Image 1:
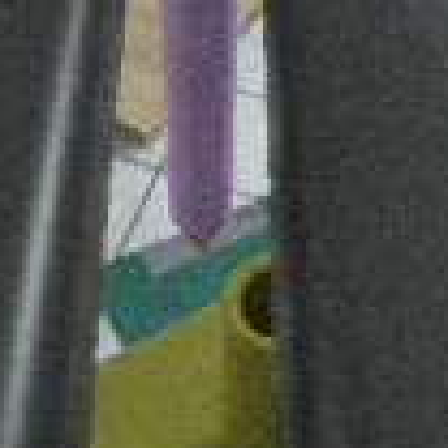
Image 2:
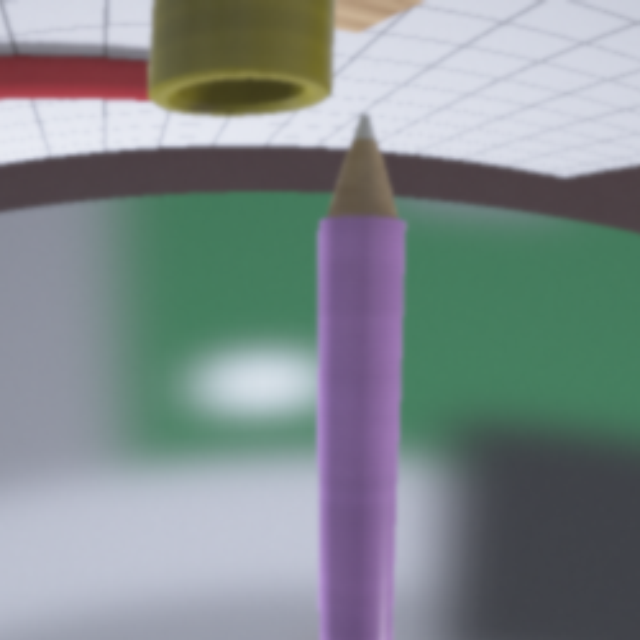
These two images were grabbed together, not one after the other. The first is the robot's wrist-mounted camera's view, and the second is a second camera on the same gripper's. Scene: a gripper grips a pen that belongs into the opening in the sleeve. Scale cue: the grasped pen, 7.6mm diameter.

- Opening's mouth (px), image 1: (281, 300)
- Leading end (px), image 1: (200, 254)
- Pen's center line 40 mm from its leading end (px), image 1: (199, 51)
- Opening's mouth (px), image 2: (240, 97)
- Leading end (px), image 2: (365, 114)
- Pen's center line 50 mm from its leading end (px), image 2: (356, 614)
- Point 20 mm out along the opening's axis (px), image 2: (239, 318)
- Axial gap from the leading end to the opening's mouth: 0.2 mm
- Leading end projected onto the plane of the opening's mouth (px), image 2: (365, 113)
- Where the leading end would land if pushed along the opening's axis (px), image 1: (200, 255)
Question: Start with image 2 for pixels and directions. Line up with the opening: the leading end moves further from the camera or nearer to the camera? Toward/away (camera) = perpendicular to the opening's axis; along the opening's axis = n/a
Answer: Nearer
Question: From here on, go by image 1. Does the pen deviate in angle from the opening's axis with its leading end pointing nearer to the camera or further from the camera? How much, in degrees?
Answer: 0 degrees
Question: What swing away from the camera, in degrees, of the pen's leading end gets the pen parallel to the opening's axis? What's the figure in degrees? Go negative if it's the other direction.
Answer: 0
